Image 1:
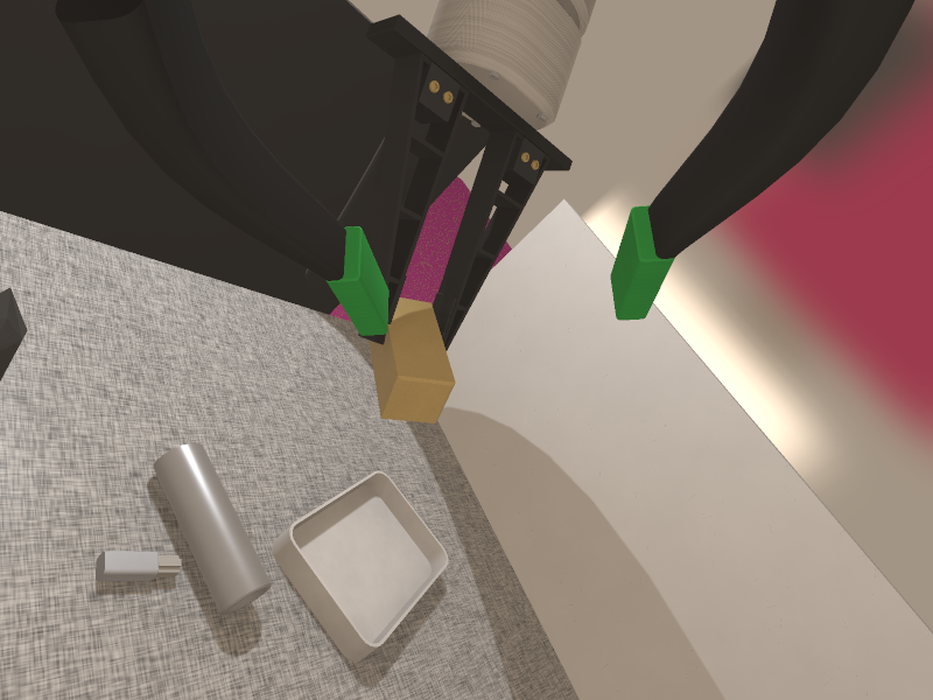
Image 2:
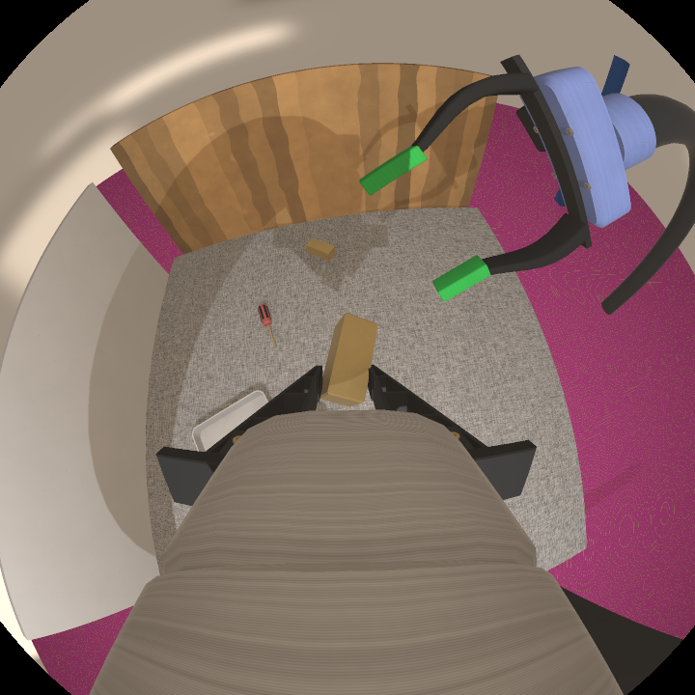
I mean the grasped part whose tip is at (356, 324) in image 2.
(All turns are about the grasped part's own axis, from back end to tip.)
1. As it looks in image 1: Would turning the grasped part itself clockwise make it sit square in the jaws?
yes
